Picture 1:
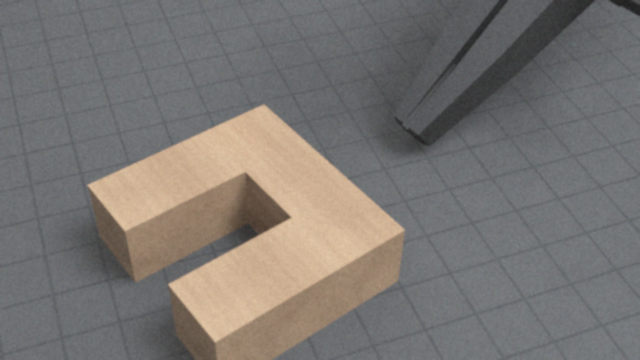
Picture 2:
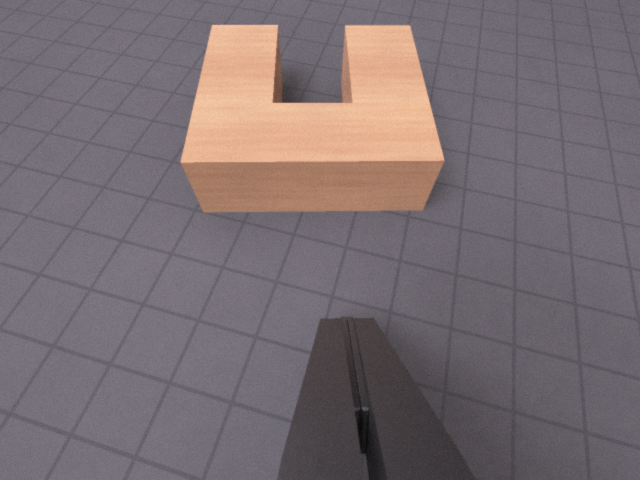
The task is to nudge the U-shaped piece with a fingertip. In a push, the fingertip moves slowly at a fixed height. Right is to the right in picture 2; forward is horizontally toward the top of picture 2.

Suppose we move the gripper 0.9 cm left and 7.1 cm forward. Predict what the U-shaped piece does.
It slides along with almost no turn.

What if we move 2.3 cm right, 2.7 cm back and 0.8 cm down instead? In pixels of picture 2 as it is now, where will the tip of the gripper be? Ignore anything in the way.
(424, 435)
